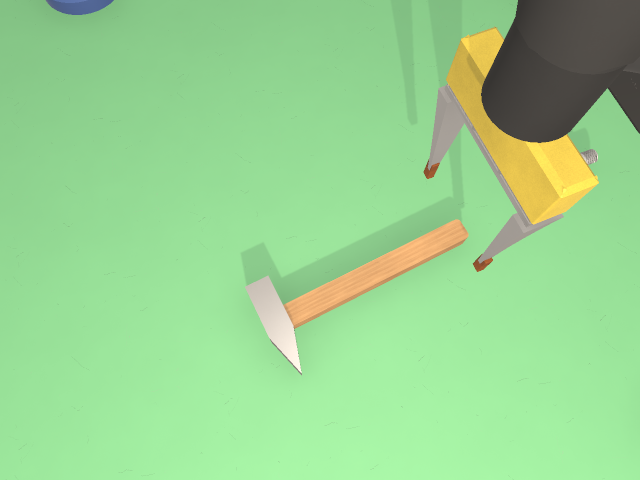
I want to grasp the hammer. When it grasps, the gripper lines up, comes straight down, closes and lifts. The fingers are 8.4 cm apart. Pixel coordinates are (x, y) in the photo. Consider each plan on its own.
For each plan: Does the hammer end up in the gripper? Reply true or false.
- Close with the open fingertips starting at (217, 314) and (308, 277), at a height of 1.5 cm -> true
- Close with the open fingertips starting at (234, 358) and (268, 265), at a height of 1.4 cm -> false
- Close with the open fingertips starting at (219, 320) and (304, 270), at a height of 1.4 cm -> true
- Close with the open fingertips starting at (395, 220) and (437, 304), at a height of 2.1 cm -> false
